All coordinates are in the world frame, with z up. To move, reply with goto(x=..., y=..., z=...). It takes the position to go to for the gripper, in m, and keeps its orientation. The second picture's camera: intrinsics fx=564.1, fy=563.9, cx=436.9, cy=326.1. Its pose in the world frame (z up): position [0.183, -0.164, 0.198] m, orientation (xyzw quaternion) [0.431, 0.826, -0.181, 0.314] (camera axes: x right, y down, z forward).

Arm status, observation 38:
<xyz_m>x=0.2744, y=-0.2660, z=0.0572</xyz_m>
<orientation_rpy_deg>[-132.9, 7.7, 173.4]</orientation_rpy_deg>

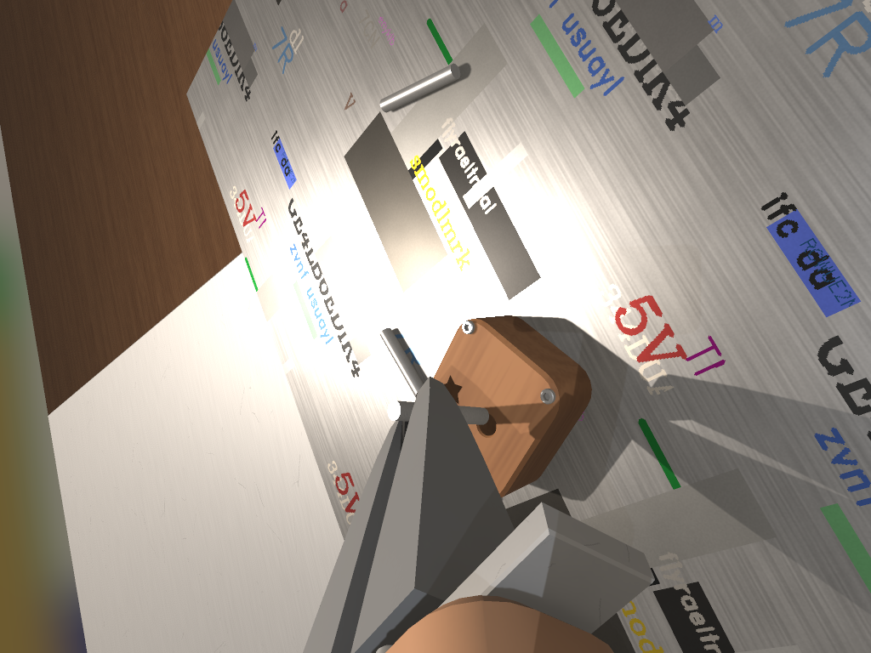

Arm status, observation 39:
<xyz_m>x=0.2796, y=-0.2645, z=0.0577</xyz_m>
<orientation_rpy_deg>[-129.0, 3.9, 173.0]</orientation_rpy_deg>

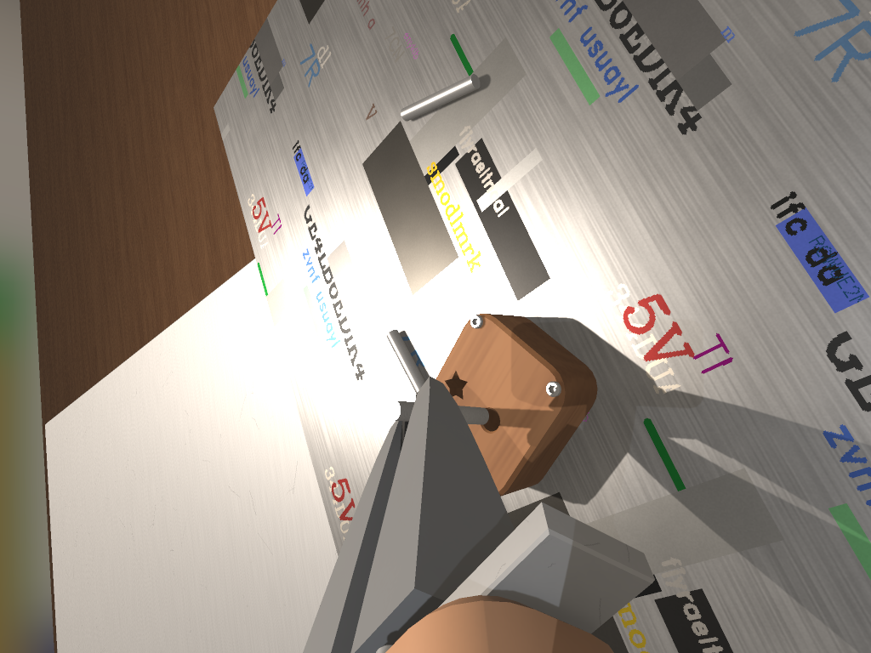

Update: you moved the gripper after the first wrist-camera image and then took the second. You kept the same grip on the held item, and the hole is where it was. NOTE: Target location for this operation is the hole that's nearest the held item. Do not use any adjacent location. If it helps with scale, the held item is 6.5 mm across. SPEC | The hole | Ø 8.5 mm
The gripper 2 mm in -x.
goto(x=0.2776, y=-0.2645, z=0.0577)
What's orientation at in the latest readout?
[-129.0, 3.9, 173.0]
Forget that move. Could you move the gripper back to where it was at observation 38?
goto(x=0.2744, y=-0.2660, z=0.0572)
